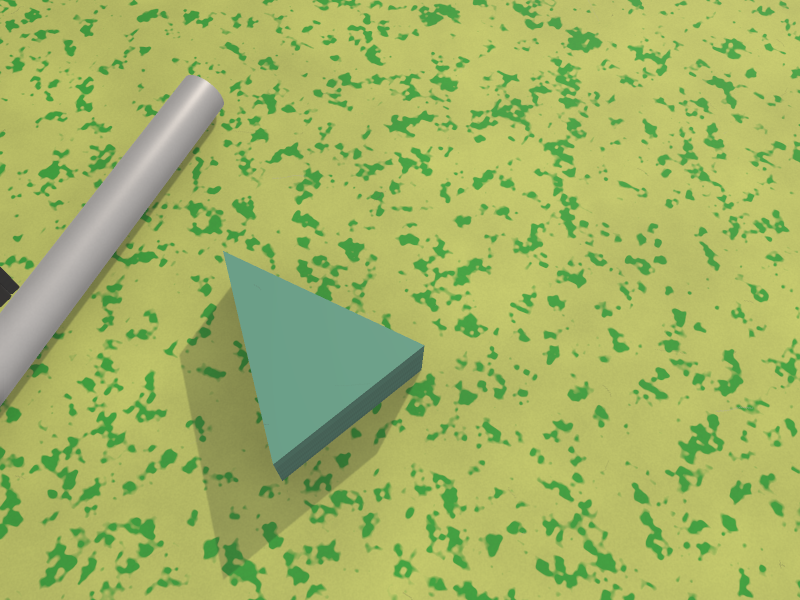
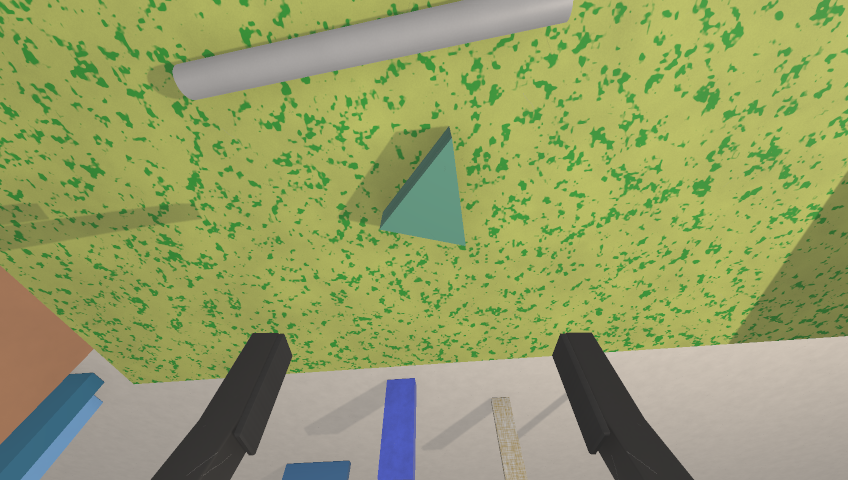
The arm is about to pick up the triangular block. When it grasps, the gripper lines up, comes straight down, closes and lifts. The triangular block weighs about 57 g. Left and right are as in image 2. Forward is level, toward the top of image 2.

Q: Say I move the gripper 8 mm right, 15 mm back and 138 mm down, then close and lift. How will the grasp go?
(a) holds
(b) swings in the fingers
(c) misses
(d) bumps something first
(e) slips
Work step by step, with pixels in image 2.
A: Open fingertips: (369, 198) and (497, 198)
Their height above the table: 11 mm
Way in: clear.
The fingers overlap it by 14 mm from their tips.
Width at the pads: 47 mm
Once gripped, the pads press on it about 25° from head-on.
Weight: about 57 g
Center of mass: (431, 200), 3 mm horizontally from the middle of where it's gripped
The pads can hold that.
Answer: a

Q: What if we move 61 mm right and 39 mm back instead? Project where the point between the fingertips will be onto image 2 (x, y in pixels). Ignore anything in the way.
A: (567, 402)

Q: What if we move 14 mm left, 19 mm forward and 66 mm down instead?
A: (393, 204)
